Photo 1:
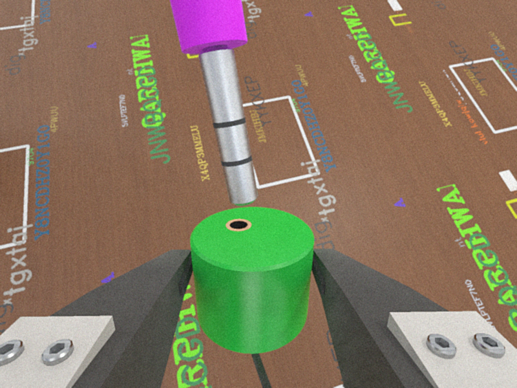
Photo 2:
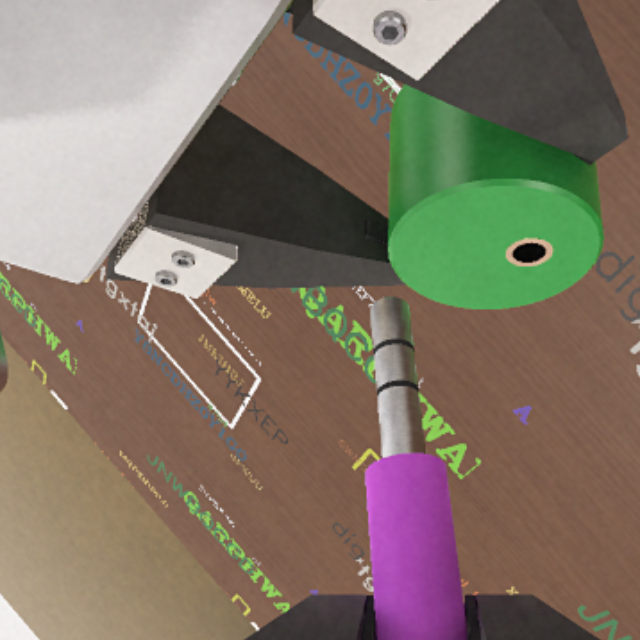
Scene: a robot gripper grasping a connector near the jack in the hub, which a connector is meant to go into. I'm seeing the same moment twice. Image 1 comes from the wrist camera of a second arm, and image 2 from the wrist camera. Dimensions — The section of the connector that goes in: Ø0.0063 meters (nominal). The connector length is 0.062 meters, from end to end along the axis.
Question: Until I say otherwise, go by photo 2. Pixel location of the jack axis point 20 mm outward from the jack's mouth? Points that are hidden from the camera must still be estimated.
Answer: (535, 344)

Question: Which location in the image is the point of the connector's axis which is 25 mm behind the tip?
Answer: (402, 441)

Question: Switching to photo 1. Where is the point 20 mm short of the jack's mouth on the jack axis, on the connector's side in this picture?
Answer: (237, 171)

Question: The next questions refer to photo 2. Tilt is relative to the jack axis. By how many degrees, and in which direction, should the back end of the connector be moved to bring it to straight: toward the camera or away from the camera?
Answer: 7°, away from the camera

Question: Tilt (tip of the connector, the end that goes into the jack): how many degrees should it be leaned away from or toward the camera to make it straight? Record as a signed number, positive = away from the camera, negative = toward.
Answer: -7°

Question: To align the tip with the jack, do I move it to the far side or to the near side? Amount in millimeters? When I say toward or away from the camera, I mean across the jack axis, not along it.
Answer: 19.4 mm to the far side

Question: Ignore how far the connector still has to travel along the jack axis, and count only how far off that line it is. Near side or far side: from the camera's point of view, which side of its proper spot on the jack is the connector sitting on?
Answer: Near side

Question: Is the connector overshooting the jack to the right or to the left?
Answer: left

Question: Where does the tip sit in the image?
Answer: (389, 305)

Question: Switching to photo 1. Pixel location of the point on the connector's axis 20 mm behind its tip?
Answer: (226, 106)

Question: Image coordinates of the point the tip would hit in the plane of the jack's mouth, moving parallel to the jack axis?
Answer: (245, 284)

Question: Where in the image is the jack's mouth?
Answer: (238, 224)

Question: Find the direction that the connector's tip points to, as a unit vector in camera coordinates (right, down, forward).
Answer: [0.15, 0.92, 0.37]

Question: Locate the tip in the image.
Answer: (244, 201)

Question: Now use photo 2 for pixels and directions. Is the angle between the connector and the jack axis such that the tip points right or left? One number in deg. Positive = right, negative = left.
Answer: -6

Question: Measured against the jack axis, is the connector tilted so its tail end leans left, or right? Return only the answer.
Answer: right

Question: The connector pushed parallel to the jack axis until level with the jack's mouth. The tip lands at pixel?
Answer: (390, 191)

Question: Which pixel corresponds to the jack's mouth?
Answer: (529, 252)

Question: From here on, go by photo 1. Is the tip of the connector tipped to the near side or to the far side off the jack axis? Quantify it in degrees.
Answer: 0°
